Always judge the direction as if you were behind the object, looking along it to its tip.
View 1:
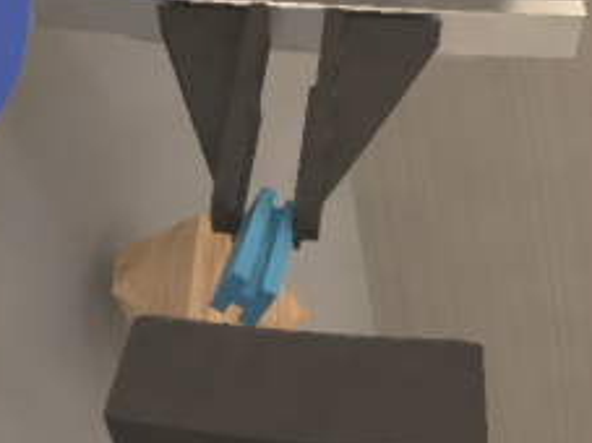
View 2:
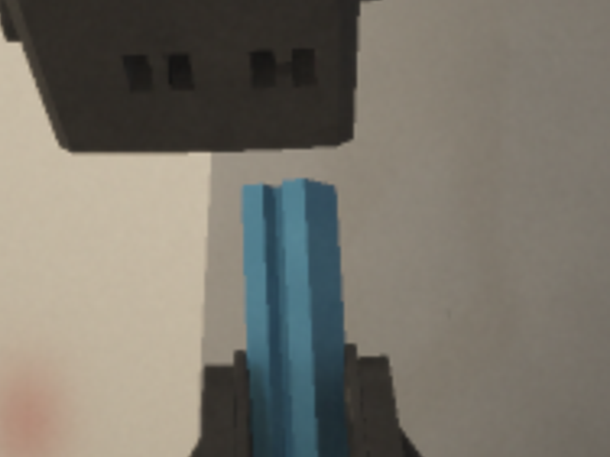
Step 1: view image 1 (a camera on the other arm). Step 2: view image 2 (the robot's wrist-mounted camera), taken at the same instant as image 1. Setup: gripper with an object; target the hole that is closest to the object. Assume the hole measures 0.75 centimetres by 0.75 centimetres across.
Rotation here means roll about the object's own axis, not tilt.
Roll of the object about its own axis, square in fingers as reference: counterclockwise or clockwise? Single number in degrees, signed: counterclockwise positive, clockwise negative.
28.7
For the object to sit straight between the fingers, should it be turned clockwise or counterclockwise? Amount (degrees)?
clockwise, 28.7°
